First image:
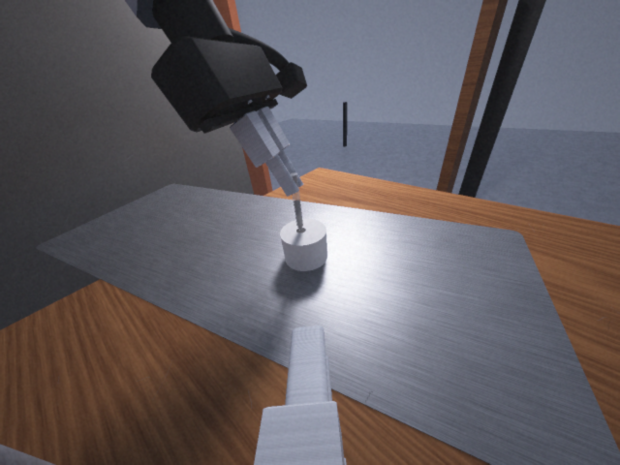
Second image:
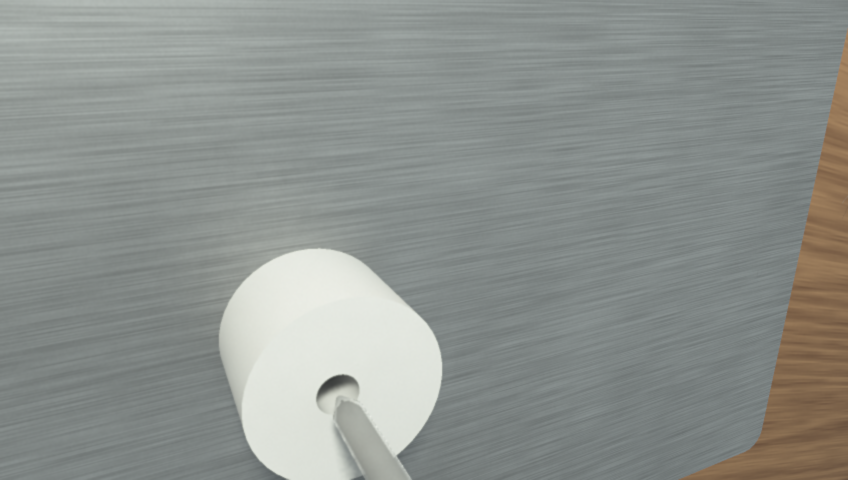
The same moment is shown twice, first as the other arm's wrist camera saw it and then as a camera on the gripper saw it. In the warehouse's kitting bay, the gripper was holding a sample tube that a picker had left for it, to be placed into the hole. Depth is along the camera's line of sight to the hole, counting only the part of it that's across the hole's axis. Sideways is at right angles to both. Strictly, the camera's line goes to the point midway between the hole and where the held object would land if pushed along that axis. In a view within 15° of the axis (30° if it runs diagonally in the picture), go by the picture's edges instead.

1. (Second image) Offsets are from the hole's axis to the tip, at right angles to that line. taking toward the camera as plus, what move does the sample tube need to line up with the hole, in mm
+1 mm
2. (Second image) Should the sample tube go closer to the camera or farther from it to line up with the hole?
Closer
